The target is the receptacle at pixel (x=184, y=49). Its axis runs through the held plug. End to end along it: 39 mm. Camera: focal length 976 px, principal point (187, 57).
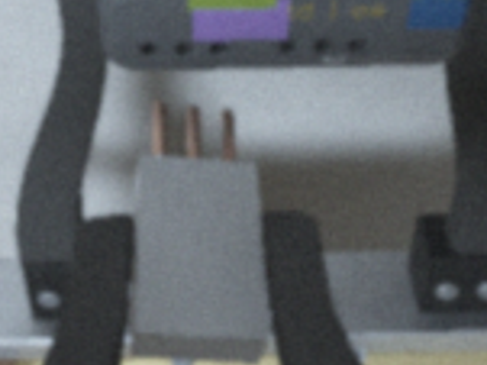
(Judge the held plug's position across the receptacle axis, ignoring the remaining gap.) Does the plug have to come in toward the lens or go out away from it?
in

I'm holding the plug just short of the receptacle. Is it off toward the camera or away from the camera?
It's off away from the camera.

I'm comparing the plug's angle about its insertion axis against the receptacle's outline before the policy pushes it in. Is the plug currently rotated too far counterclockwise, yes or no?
No.

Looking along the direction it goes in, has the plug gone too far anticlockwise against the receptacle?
No

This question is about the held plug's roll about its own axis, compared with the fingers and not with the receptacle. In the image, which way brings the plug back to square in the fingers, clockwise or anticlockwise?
anticlockwise

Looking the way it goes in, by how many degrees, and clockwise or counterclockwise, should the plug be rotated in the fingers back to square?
It should be rotated 10° counterclockwise back to square.

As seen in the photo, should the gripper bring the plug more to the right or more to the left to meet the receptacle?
It should bring it more to the left.
